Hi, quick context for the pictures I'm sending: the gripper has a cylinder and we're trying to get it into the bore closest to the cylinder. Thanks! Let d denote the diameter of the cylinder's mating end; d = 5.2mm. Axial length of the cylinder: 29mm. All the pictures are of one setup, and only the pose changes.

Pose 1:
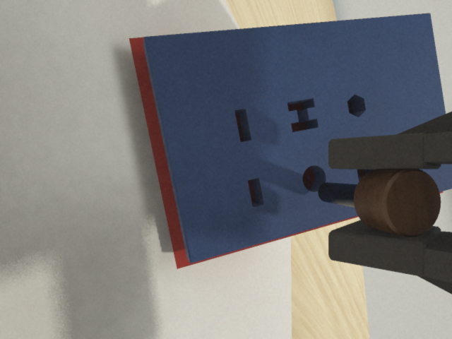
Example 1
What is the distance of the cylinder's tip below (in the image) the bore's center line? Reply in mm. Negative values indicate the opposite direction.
3
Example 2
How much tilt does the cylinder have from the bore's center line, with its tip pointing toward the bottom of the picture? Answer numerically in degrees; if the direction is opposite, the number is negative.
0

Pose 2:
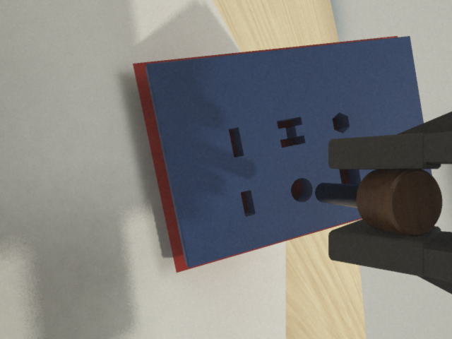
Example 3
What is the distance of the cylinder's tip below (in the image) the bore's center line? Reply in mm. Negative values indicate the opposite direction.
0
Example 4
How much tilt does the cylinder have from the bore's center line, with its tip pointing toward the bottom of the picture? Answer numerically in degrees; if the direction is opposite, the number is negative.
0

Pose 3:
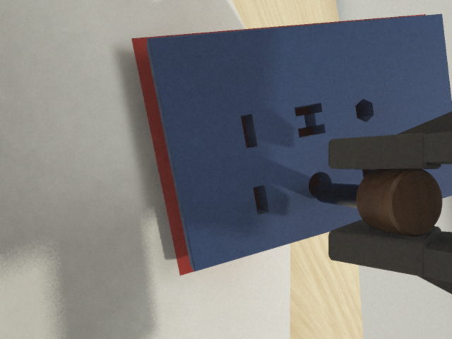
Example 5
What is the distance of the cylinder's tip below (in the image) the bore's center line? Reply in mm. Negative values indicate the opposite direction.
2
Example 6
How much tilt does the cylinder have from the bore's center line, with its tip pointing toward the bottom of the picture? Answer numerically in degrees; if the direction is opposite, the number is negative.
2

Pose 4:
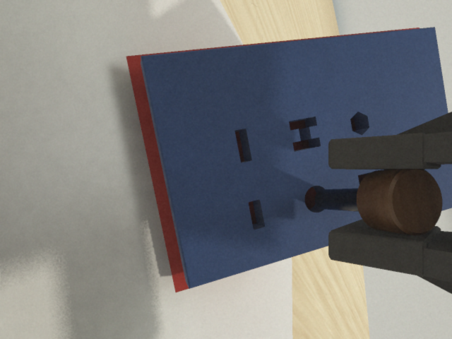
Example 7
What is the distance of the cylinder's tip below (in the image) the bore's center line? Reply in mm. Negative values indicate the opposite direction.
0
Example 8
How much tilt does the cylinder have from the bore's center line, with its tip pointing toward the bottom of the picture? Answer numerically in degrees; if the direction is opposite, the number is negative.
4

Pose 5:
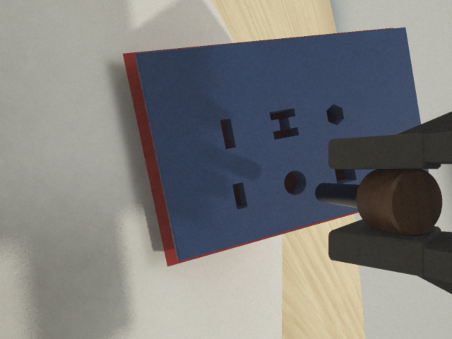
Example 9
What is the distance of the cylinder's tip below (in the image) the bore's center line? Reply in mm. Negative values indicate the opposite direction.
2
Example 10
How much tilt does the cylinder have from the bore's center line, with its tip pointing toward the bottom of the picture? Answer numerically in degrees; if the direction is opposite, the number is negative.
0

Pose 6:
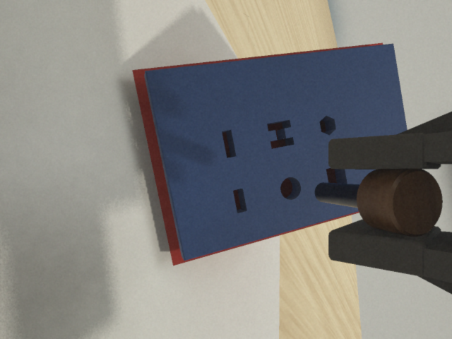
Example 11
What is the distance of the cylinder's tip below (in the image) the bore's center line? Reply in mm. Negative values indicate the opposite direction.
0
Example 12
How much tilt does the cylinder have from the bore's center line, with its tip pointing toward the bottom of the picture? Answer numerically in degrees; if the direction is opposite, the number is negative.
0

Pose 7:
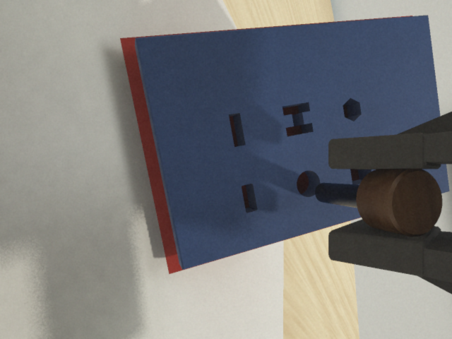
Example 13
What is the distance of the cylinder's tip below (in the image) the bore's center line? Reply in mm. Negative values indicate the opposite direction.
2
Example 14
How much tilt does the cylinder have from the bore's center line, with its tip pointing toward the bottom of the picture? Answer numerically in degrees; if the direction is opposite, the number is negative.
2

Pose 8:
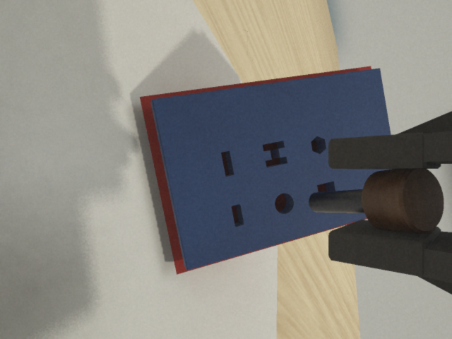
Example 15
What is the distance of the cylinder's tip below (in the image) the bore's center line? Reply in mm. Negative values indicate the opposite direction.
-2
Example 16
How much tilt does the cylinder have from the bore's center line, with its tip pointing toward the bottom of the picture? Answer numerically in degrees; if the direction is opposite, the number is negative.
8
